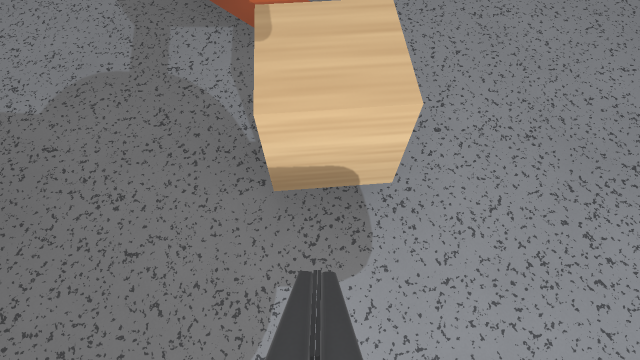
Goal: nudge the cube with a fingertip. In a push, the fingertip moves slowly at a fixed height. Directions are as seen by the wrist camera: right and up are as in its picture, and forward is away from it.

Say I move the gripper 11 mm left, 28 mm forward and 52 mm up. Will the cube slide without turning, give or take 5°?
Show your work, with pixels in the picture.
The push goes from (317, 281) to (287, 112).
In the picture, it goes mostly up.
The center of mass is at (329, 101). Projected to the push's height, it's at (330, 77).
The push's line passes left of the center of mass.
Pushing up, left of the center of mass, turns it clockwise.
Answer: No
